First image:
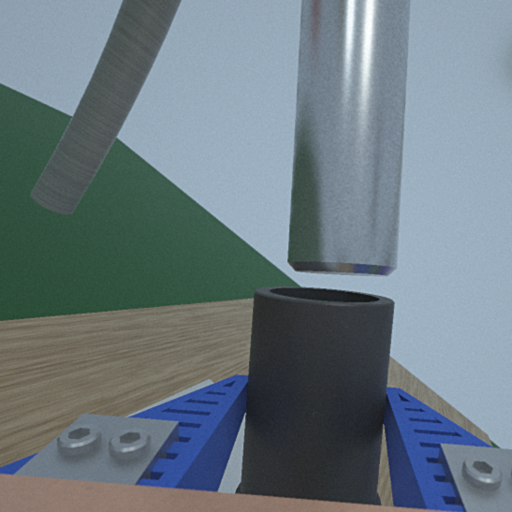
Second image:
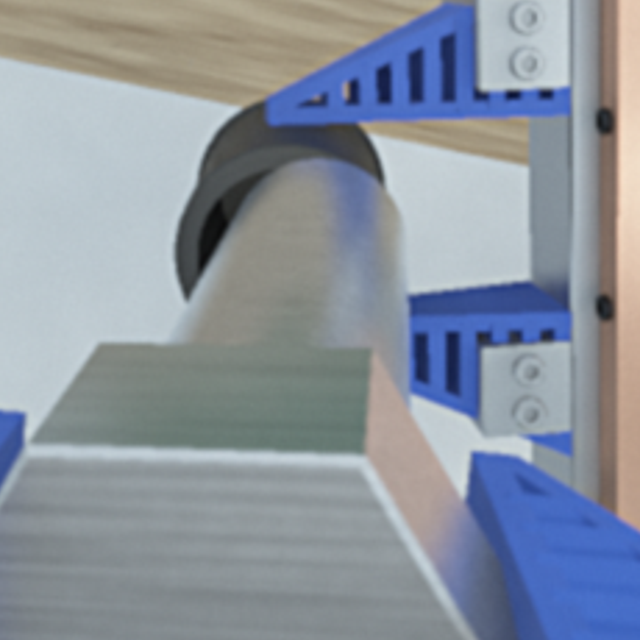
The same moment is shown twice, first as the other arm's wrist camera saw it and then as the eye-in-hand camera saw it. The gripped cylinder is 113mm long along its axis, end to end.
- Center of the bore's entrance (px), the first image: (324, 294)
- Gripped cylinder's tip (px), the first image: (341, 273)
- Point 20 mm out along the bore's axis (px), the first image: (331, 217)
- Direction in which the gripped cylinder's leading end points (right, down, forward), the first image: [-0.05, 1.00, -0.01]
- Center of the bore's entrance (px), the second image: (285, 255)
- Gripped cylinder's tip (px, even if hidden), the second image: (320, 240)
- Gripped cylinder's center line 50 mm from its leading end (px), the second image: (291, 356)
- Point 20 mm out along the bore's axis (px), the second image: (282, 290)
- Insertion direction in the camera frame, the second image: [0.03, -0.13, 0.99]
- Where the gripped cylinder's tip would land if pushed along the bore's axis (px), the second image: (320, 231)
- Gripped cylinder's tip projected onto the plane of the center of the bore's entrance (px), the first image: (339, 298)
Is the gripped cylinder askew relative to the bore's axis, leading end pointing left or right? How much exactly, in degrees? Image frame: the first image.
Right, 2 deg
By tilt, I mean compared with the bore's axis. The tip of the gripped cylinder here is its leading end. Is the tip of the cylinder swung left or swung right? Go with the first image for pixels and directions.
It's swung right.
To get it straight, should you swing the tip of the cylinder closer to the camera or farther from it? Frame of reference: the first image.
farther
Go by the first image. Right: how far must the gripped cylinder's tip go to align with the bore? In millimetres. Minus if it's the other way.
-3.8
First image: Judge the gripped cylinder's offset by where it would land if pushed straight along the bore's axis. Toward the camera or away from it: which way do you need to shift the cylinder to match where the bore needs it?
Away
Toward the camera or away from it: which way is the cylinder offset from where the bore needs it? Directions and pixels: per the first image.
Toward
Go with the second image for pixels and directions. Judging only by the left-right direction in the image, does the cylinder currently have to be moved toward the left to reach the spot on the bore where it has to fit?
Yes
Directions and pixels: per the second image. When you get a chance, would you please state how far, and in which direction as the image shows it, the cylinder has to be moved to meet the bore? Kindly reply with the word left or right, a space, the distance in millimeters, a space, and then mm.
left 5.6 mm
